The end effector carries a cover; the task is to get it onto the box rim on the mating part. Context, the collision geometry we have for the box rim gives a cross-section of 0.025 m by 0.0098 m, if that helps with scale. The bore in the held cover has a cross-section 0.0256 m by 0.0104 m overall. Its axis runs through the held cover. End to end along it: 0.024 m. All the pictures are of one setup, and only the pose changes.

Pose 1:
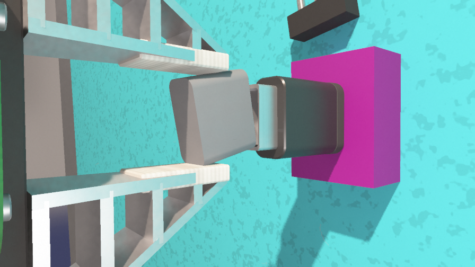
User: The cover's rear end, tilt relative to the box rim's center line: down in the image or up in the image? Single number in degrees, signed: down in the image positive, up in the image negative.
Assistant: 12.9
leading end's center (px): (239, 109)
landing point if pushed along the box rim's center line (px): (250, 109)
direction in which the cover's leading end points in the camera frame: [0.74, -0.24, 0.63]

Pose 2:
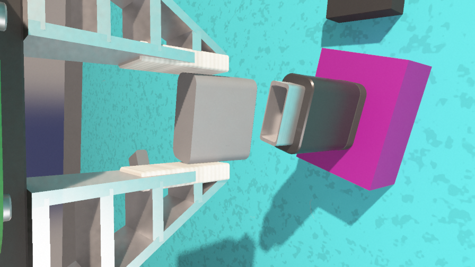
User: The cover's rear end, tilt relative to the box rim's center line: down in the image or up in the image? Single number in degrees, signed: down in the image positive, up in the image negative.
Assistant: 0.2
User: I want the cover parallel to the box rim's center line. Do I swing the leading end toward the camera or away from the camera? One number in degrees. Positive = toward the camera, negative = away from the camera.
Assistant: -6.1
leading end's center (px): (242, 118)
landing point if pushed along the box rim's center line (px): (272, 118)
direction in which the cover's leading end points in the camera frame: [0.82, -0.02, 0.57]

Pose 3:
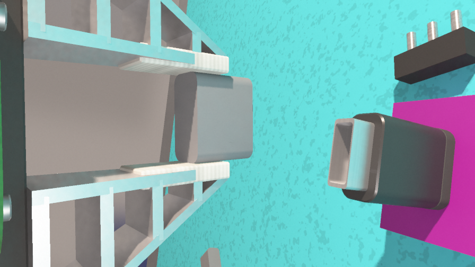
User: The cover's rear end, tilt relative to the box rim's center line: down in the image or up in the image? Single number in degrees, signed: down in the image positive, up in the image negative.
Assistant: 8.5
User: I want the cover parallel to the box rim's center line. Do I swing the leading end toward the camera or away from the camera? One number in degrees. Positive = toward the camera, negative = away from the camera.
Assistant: 16.2
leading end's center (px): (240, 118)
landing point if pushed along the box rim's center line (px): (309, 132)
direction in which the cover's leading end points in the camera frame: [0.76, -0.02, 0.65]

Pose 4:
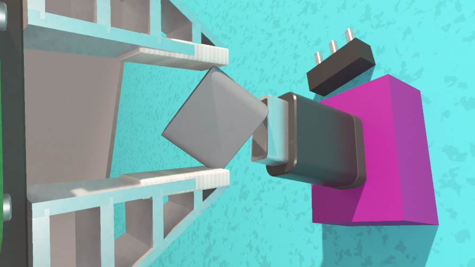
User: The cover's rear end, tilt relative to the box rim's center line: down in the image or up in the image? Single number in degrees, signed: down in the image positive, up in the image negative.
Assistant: -21.5
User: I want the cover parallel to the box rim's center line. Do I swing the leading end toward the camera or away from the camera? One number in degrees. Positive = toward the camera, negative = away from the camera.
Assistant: -18.7
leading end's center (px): (241, 139)
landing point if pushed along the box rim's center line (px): (259, 143)
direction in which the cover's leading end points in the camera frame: [0.78, 0.58, 0.22]
